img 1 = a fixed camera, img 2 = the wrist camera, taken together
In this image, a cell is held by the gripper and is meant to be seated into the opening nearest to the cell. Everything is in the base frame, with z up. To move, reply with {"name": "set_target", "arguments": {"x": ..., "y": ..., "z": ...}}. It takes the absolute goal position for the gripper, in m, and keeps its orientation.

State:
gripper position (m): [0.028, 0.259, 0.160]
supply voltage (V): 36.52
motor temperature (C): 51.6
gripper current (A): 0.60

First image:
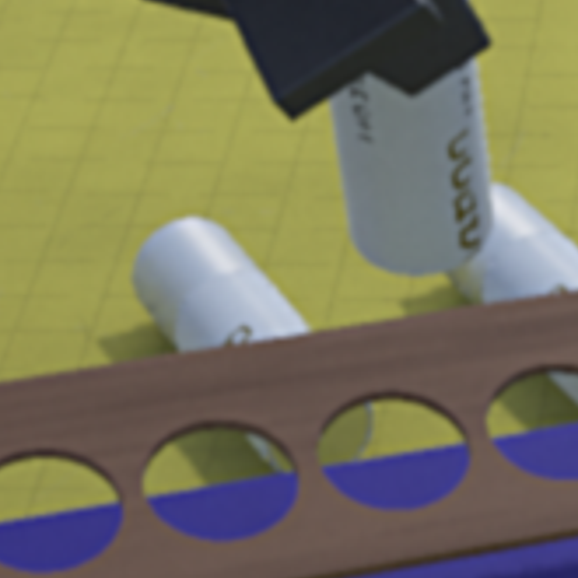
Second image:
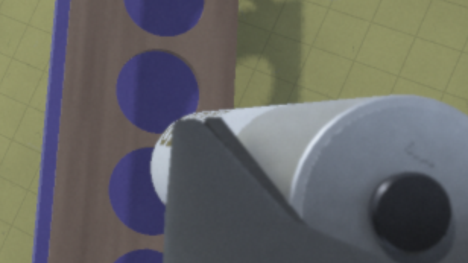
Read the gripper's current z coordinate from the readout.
0.160
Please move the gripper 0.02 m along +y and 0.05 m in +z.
{"name": "set_target", "arguments": {"x": 0.028, "y": 0.279, "z": 0.210}}
